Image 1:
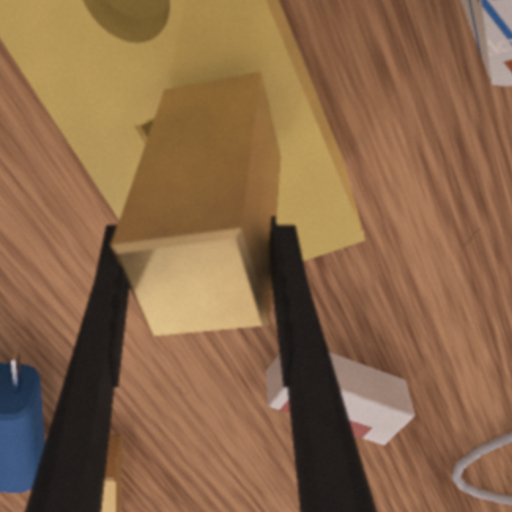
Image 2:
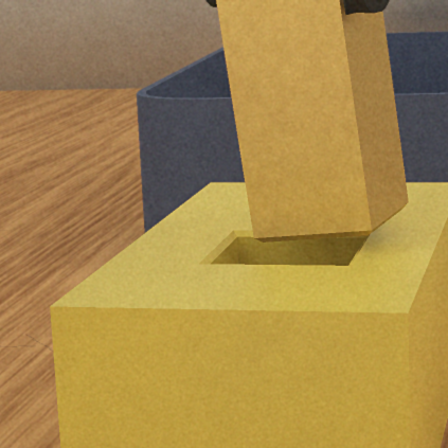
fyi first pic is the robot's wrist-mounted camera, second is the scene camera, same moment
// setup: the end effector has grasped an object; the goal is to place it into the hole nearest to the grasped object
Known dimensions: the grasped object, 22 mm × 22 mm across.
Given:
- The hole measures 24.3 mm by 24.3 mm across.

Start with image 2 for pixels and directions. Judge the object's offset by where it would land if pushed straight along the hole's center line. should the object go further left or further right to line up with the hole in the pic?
further left
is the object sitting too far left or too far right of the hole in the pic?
too far right
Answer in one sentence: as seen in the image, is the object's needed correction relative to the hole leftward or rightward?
Its needed correction is leftward.
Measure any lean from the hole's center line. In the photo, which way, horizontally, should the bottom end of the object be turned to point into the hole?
Left
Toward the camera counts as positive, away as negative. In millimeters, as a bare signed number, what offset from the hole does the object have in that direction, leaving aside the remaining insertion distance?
-5.2
